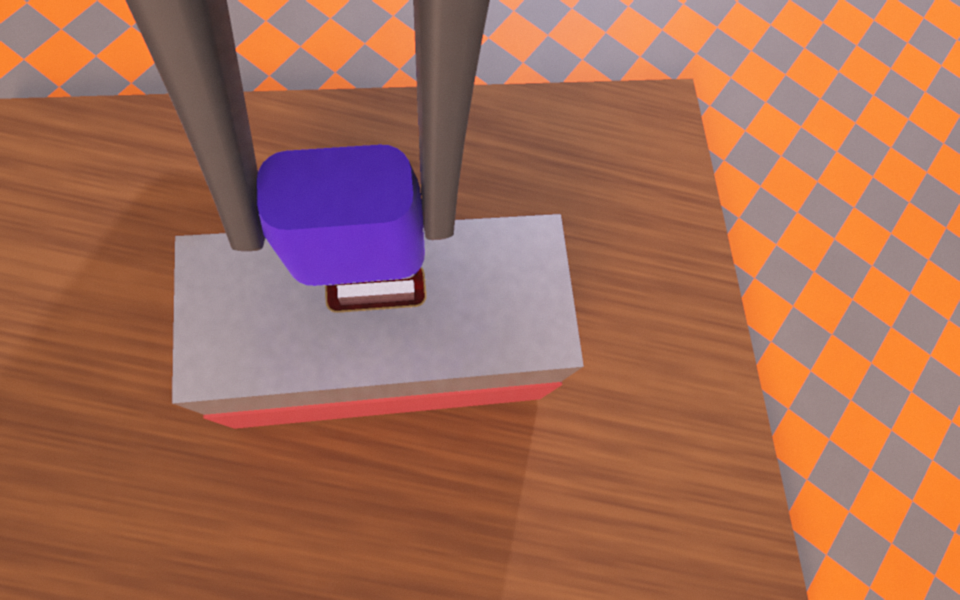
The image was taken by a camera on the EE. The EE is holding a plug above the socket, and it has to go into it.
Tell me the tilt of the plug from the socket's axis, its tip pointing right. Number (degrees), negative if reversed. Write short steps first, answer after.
Tip at [361, 260]
20 mm back along its center line: [343, 210]
If it were straight, that would be at [351, 209]
The difference has a component of 7.4 px left
At about 7.78 px/mm, that's 7.4 / 7.78 = 1.0 mm
Its rear end leans asin(1.0 / 20) = 3° that way, so its tip points right
Final answer: 3
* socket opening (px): [375, 287]
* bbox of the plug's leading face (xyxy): [306, 234, 416, 287]
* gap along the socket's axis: 14.9 mm
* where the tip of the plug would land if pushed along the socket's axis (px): [366, 287]
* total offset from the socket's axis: 1.6 mm
